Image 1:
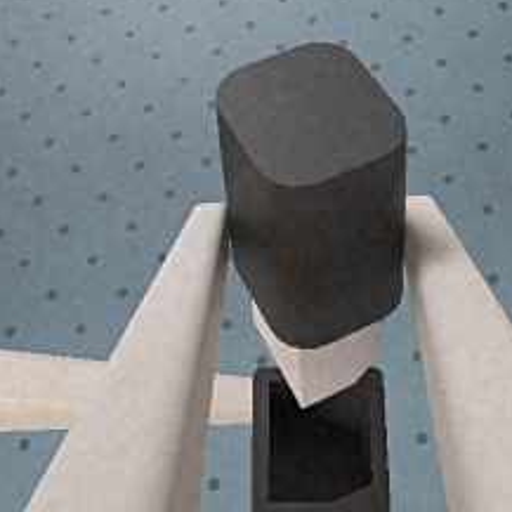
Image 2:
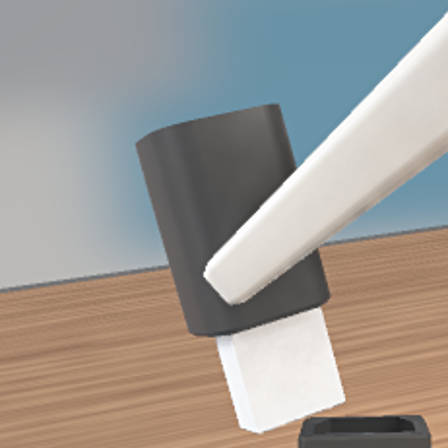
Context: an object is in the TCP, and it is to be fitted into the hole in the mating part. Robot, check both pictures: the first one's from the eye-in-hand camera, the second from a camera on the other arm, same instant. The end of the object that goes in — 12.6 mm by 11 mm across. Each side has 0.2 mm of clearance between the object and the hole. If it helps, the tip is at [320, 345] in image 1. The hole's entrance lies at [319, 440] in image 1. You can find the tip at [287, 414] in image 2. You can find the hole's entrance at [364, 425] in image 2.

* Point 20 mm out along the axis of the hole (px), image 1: [328, 377]
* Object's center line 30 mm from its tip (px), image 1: [311, 171]
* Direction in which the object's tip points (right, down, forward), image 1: [0.05, 0.79, 0.61]
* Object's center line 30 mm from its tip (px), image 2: [225, 192]
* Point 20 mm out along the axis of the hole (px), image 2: [360, 273]
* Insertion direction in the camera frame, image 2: [0.03, 1.00, 0.09]
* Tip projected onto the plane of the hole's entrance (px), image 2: [287, 426]
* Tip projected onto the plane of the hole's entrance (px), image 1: [319, 350]

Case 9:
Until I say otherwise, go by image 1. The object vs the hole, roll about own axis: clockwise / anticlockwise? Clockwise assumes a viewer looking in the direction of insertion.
Anticlockwise

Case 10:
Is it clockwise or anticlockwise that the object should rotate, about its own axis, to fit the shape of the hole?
Clockwise

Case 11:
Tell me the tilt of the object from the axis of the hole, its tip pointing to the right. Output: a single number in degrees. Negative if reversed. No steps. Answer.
5.4

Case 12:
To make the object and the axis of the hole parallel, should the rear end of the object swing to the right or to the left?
Right

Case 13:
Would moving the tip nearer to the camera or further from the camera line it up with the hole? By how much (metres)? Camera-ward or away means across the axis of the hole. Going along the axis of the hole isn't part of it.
Nearer, 0.0101 m

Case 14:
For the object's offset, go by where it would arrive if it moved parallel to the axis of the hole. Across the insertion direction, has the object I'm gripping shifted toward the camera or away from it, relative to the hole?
It has shifted away from the camera.

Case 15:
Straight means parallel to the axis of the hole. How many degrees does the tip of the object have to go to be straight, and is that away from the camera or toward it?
12.4°, away from the camera

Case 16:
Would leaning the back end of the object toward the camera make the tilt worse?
No

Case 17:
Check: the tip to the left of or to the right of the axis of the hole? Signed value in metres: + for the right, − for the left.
-0.0013

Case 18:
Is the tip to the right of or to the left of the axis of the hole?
Left
